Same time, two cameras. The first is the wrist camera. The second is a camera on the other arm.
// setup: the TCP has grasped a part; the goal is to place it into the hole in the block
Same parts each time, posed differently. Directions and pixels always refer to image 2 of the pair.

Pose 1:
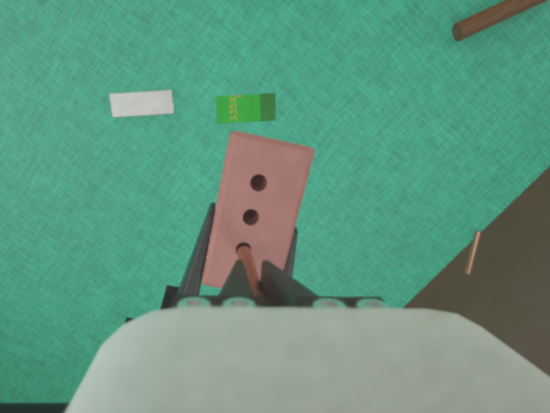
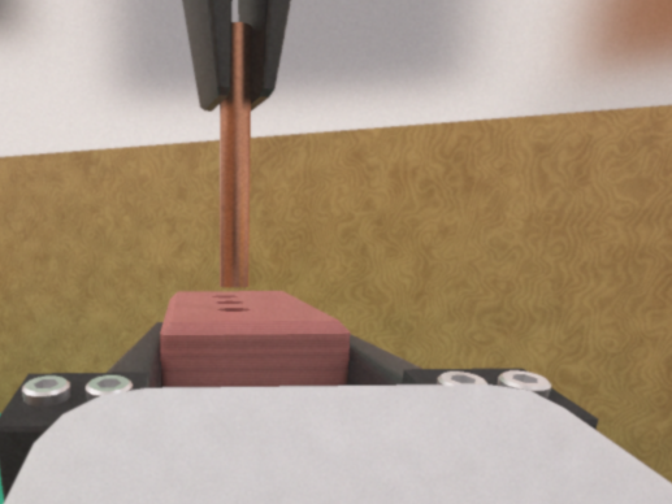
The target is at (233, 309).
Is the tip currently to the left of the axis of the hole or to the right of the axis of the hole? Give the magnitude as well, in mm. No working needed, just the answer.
0.0 mm

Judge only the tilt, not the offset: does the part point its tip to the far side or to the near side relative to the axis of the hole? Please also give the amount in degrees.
0.0°

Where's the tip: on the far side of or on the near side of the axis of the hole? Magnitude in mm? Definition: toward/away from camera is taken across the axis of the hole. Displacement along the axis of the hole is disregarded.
0.0 mm

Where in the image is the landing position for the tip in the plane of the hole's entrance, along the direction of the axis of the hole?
(233, 309)

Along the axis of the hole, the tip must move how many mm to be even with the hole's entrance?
5.0 mm

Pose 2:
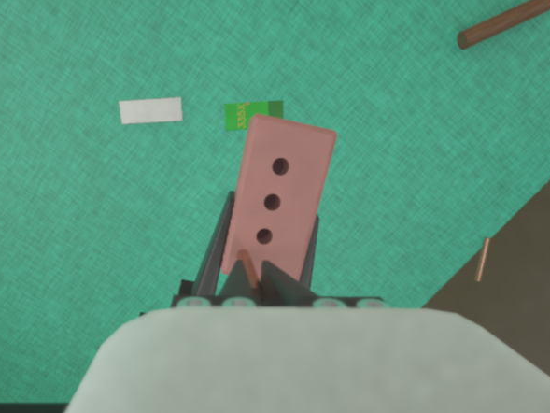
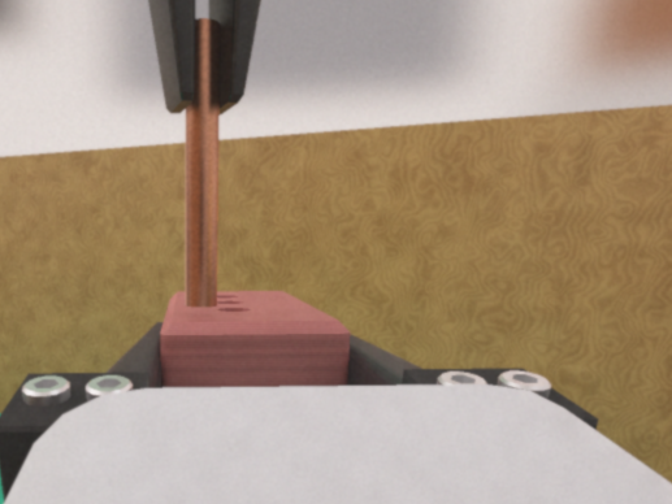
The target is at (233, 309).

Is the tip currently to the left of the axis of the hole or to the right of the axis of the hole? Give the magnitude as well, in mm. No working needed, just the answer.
6.8 mm left

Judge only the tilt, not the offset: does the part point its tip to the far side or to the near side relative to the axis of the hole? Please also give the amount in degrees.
0.4° to the far side

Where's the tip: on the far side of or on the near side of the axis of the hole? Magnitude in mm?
10.2 mm to the near side

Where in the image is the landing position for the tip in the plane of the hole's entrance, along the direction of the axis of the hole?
(201, 315)

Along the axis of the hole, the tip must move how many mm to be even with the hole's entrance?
2.1 mm
